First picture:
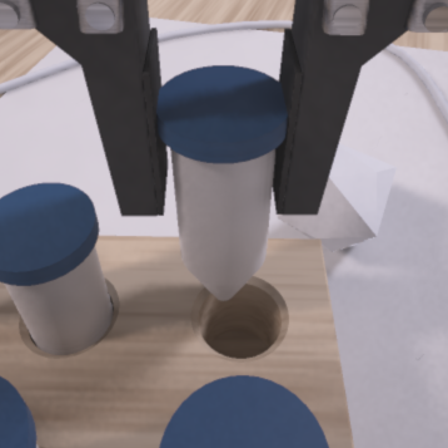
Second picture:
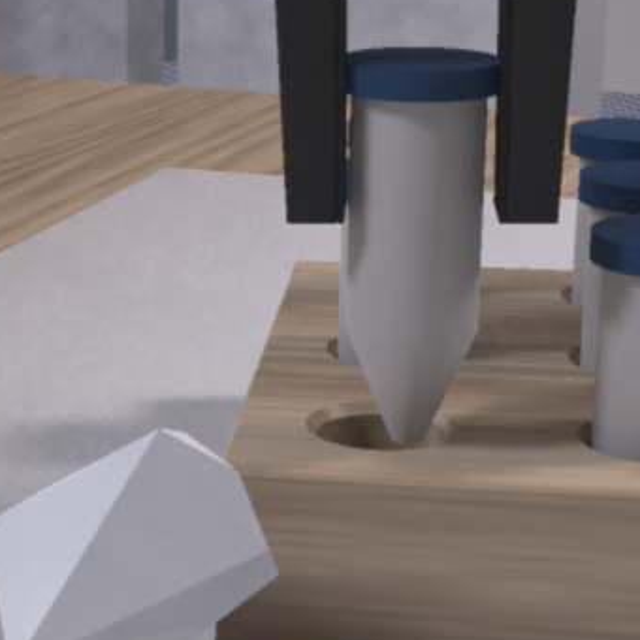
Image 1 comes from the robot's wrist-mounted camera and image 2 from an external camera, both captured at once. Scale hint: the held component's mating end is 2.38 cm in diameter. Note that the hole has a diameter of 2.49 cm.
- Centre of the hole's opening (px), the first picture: (239, 314)
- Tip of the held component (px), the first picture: (223, 292)
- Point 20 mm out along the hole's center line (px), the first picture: (241, 274)
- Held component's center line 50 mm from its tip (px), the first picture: (223, 171)
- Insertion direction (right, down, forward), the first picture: [0.00, 0.75, 0.66]
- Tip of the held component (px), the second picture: (407, 438)
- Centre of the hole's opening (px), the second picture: (382, 424)
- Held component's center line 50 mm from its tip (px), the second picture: (416, 172)
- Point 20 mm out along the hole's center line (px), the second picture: (385, 322)
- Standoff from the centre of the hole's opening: 0.1 mm
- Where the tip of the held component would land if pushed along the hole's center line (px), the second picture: (407, 439)
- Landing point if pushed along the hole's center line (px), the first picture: (223, 292)
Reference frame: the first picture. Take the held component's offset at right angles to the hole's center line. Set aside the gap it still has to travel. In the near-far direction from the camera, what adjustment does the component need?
Move it nearer the camera.
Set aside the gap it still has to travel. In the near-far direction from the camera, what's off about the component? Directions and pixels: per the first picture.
It's too far from the camera.
